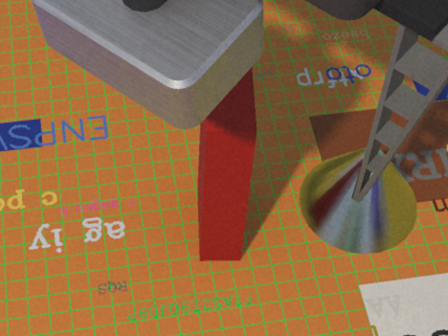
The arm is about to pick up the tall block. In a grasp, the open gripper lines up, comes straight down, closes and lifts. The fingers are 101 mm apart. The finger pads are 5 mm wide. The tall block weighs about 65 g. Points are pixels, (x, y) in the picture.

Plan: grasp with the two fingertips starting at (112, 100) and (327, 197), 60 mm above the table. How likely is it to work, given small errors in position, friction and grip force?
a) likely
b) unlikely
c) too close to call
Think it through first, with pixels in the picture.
Way in: clear.
The fingers overlap it by 38 mm from their tips.
Width at the pads: 26 mm
Once gripped, the pads press on it about 15° from head-on.
Weight: about 65 g
Center of mass: (223, 163), 1 mm horizontally from the middle of where it's gripped
The pads can hold that.
Answer: a
